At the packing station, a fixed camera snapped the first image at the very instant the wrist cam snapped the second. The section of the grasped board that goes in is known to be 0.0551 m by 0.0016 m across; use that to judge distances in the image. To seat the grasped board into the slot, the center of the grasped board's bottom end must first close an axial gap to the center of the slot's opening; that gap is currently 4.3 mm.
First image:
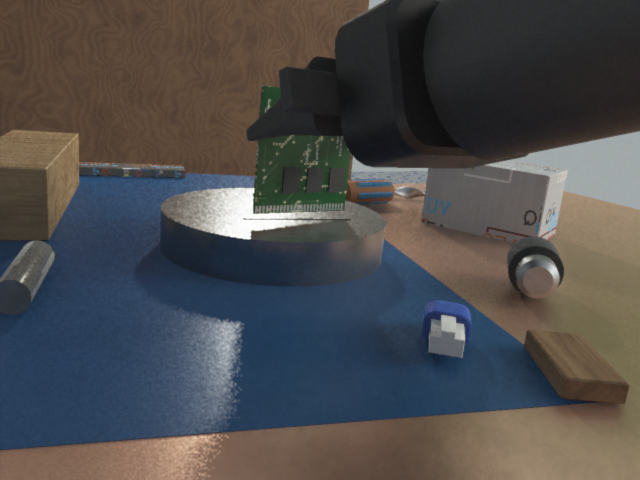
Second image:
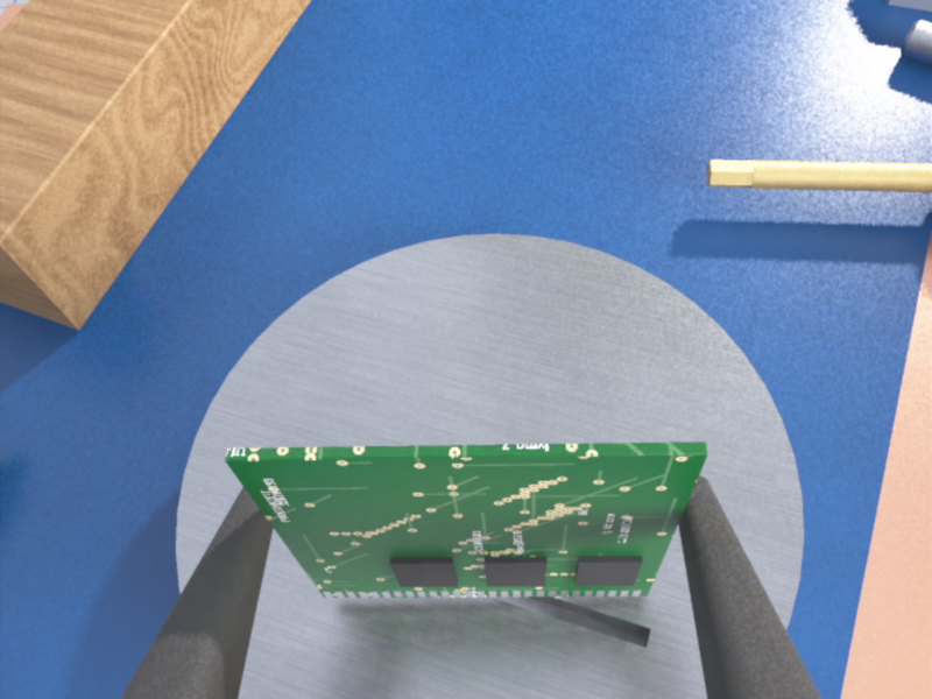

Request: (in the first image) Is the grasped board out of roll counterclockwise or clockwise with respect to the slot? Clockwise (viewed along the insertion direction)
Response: counterclockwise
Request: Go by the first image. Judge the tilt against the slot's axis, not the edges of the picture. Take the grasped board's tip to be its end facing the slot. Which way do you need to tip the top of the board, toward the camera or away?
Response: toward
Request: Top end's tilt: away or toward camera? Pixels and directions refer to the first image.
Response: away
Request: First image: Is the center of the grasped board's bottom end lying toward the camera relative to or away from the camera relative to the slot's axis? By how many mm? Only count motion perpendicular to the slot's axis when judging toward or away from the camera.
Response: toward, 2.1 mm
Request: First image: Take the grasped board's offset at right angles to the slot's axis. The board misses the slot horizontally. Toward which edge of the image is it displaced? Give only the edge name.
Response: right
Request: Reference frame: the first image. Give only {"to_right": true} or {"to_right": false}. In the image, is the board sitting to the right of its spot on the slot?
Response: {"to_right": true}
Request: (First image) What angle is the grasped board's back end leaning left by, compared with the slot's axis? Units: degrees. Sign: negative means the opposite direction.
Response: -1
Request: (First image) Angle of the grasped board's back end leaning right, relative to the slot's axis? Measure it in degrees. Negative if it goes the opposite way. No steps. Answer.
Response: +1
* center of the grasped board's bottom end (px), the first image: [300, 212]
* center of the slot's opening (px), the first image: [298, 219]
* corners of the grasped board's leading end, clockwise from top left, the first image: [253, 213], [341, 210], [343, 210], [255, 214]
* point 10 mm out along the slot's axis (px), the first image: [300, 199]
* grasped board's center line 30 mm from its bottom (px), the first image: [306, 151]
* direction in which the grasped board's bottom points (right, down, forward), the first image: [-0.10, 0.97, 0.23]
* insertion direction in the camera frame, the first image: [-0.09, 0.96, 0.27]
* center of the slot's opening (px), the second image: [489, 586]
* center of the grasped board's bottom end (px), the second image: [484, 592]
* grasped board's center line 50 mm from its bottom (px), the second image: [467, 479]
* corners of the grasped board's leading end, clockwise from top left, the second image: [329, 588], [641, 587], [642, 596], [328, 598]
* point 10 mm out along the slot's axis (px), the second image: [485, 571]
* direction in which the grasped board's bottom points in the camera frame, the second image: [0.06, 0.52, 0.86]
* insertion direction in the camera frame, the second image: [0.09, 0.49, 0.87]
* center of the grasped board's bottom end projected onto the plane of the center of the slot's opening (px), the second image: [485, 598]
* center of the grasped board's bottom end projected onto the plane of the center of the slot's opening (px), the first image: [300, 220]
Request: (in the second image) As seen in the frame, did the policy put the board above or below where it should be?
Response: Below
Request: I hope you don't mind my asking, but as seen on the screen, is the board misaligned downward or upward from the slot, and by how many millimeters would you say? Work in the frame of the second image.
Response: Downward, 2.1 mm
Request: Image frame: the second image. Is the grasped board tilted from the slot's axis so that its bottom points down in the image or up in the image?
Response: down
